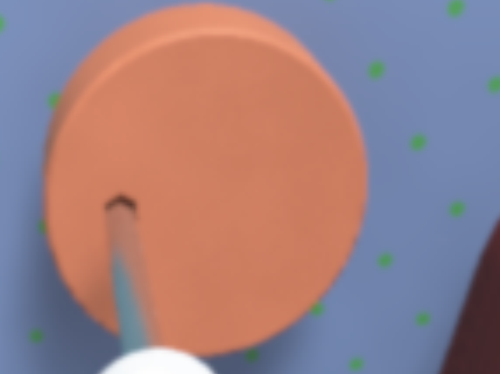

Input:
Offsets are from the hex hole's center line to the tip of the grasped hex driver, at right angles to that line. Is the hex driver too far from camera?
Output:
No

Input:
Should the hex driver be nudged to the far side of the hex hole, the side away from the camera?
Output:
Yes
